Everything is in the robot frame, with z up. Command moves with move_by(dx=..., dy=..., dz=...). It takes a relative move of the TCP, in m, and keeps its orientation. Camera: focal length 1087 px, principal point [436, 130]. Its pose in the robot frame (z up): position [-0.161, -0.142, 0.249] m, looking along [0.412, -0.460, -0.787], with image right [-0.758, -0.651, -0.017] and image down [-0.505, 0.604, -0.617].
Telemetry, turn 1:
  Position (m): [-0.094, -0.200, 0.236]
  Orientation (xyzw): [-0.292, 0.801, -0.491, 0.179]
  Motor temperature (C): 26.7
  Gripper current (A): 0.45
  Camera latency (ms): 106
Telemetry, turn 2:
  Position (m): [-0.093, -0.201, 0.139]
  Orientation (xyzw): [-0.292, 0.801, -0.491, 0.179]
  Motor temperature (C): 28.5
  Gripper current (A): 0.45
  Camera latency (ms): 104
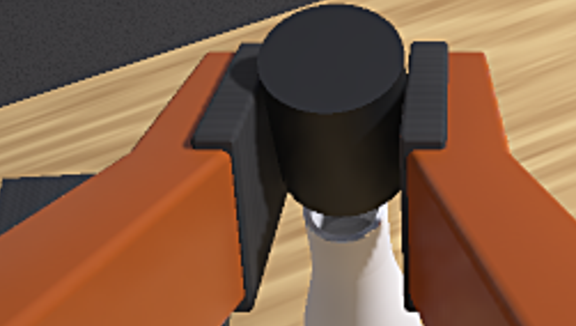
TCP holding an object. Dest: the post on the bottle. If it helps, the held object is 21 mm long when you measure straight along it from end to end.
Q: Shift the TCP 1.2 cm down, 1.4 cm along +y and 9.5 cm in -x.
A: move_by(dx=-0.095, dy=0.014, dz=-0.012)
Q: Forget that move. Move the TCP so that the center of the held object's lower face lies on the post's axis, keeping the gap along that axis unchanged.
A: move_by(dx=0.004, dy=-0.002, dz=0.000)
